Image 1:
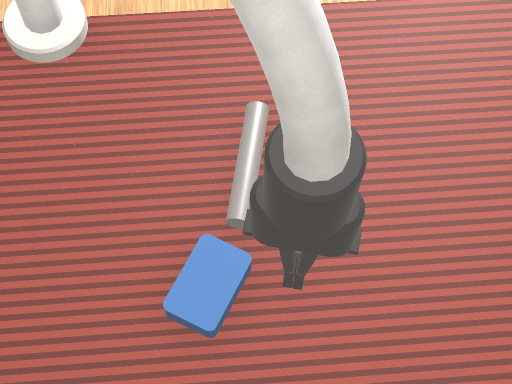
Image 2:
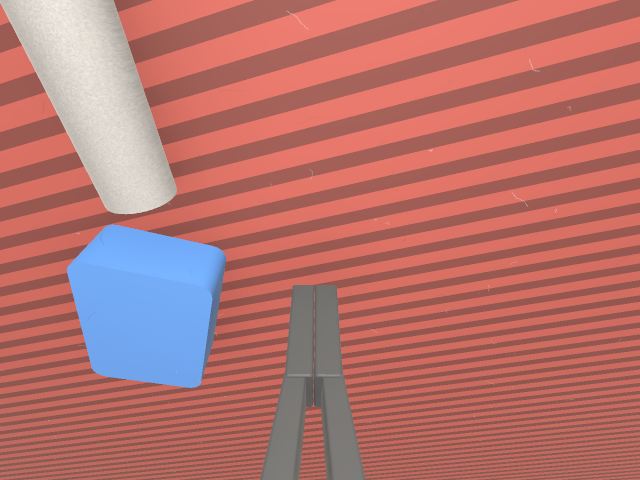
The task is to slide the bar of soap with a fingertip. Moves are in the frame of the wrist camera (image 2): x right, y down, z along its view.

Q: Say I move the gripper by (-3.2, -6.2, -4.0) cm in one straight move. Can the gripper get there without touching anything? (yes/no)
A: yes

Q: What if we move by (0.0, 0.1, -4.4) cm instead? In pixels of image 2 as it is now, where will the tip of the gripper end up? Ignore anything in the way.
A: (311, 333)

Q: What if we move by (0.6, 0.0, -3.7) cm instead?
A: (332, 325)
